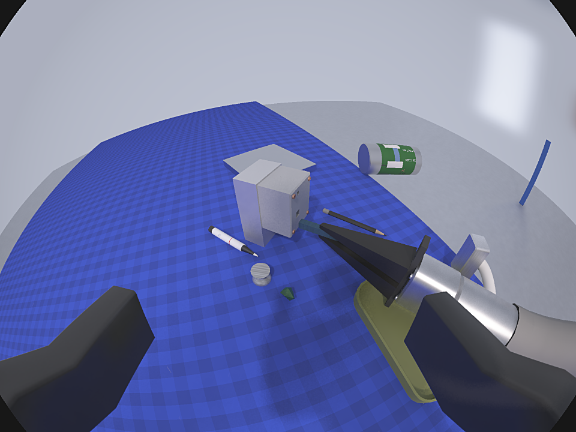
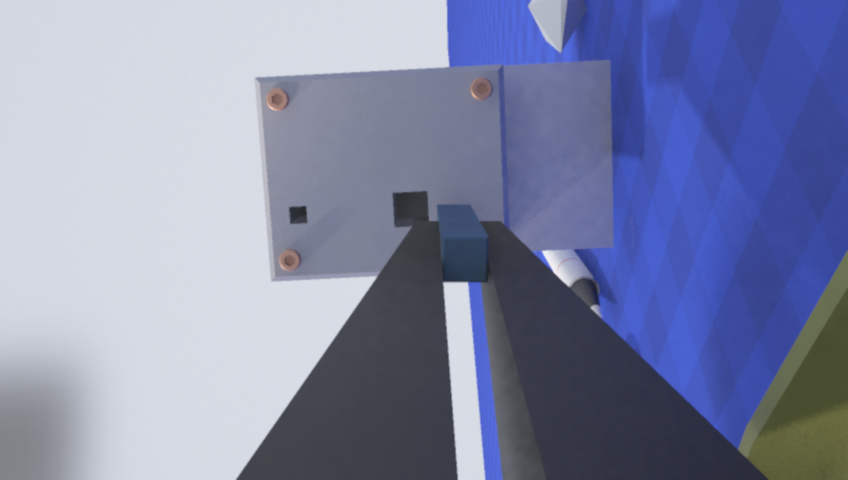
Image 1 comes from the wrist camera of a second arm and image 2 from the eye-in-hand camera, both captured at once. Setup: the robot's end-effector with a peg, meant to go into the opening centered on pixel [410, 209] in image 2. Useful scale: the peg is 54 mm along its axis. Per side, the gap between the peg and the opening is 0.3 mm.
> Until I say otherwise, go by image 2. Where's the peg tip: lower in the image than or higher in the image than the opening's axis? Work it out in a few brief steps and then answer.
Tip at [453, 221], opening at [410, 209]
Gap along the axis ≈ 4.2 mm
Pushed straight in, it lands at [452, 218]
Its miss has a component of 9.6 px down in the image
Scale that way ≈ 4.14 px/mm
Offset = 9.6 / 4.14 = 2.3 mm
Final answer: Lower
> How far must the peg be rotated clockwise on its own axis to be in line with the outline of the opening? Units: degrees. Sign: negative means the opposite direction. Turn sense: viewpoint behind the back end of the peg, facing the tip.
-3
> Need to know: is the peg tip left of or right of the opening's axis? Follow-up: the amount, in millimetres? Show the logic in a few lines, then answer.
Tip at [453, 221], opening at [410, 209]
Gap along the axis ≈ 4.2 mm
Pushed straight in, it lands at [452, 218]
Its miss has a component of 42.0 px right
Scale that way ≈ 4.17 px/mm
Offset = 42.0 / 4.17 = 10.1 mm
Final answer: 10.1 mm right
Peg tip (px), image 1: [299, 223]
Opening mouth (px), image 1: [297, 213]
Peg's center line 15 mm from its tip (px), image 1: [312, 227]
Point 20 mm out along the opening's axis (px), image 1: [314, 219]
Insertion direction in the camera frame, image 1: [-0.89, -0.29, 0.37]
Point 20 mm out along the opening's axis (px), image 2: [409, 219]
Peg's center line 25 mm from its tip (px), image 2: [457, 235]
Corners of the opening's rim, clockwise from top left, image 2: [392, 192], [427, 190], [429, 225], [394, 227]
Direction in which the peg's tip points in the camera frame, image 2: [0.00, -0.15, 0.99]
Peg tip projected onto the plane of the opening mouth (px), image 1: [296, 222]
